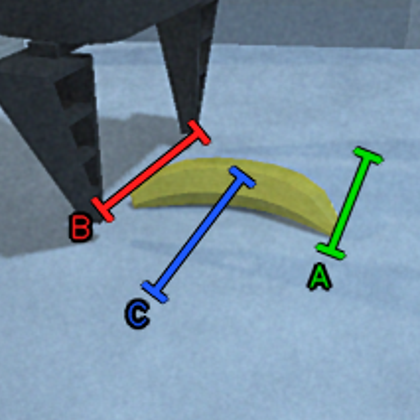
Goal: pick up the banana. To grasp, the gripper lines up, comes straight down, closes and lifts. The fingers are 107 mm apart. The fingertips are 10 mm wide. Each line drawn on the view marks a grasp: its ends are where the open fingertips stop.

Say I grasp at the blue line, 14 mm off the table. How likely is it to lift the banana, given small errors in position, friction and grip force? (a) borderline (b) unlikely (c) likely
b
